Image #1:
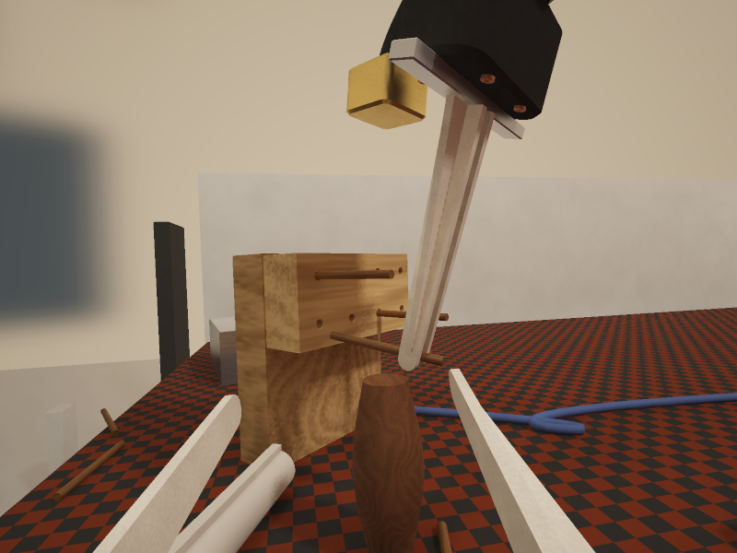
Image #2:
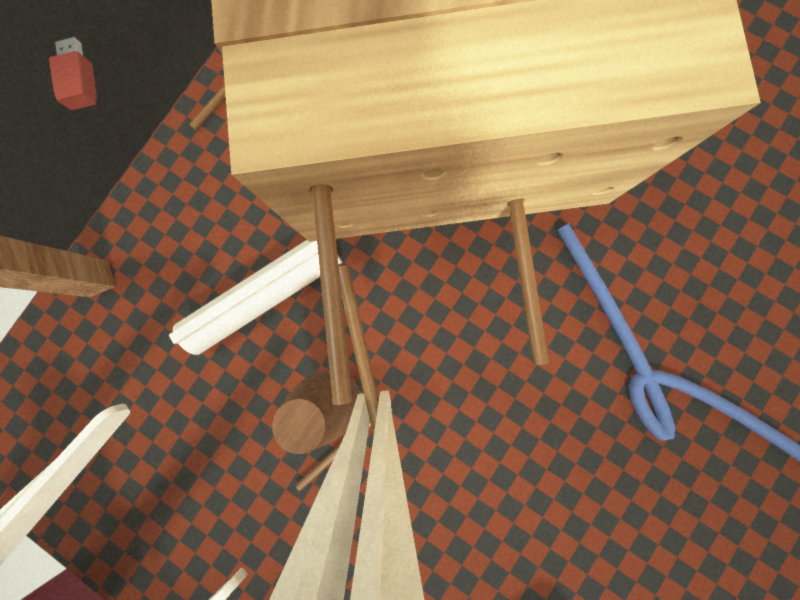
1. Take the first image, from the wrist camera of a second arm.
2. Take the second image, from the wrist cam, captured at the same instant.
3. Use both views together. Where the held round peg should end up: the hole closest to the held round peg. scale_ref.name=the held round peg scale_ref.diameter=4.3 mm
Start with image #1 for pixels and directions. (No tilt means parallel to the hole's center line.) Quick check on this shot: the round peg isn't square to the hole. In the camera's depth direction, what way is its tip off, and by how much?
Toward the camera, 7°

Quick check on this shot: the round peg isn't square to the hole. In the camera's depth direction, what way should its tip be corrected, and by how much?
Away from the camera, 7°

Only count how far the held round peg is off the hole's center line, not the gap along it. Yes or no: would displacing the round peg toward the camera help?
No

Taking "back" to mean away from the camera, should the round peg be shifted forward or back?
back

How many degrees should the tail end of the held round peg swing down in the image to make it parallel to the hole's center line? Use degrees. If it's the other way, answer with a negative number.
-6

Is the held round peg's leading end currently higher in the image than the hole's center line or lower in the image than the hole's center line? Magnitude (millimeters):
lower, 5 mm
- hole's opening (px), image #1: [320, 324]
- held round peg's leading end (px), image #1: [332, 335]
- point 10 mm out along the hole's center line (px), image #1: [333, 325]
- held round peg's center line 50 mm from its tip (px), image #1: [418, 355]
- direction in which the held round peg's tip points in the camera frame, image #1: [-0.84, -0.11, 0.54]
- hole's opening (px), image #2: [344, 224]
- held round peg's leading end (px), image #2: [341, 266]
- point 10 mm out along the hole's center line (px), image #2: [347, 256]
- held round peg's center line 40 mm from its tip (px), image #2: [369, 387]
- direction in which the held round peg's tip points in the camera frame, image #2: [-0.22, -0.98, -0.02]
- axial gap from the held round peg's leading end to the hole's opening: 12 mm
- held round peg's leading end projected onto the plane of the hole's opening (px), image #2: [338, 230]
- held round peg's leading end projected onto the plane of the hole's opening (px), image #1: [316, 333]
